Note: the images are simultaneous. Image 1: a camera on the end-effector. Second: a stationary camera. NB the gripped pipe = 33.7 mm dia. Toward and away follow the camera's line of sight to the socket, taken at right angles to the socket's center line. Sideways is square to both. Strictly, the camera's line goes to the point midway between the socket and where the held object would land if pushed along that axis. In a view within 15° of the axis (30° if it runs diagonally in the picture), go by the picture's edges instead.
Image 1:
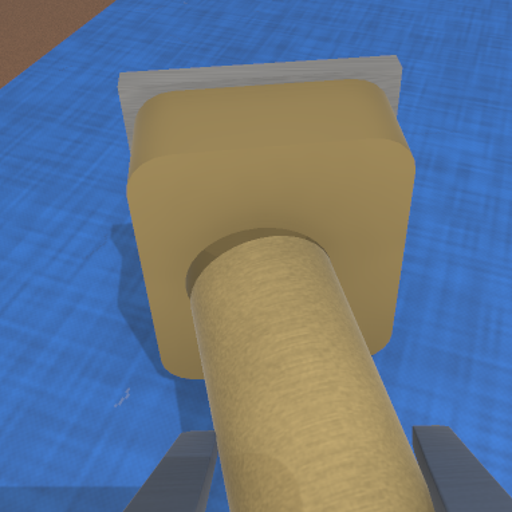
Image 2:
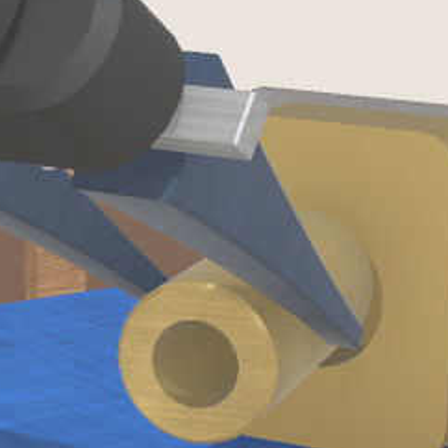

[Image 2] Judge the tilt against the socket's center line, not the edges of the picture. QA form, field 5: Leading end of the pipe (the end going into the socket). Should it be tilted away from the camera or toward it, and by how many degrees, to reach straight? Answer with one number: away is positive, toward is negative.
-7°
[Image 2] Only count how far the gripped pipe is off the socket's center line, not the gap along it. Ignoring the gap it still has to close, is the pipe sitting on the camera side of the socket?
Yes
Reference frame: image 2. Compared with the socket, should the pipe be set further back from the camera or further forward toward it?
Further back
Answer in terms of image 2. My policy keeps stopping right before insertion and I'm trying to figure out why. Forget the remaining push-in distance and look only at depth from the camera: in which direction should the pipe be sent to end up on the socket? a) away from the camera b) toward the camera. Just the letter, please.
a
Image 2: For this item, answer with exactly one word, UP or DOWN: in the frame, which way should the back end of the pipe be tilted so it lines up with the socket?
UP
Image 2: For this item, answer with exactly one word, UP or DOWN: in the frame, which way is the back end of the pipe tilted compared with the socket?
DOWN
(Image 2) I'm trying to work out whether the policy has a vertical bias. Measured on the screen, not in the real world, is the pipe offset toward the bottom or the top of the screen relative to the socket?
Top
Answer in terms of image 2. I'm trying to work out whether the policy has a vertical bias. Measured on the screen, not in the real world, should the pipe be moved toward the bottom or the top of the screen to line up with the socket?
Bottom
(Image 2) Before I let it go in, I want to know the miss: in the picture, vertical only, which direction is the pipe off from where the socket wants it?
Up
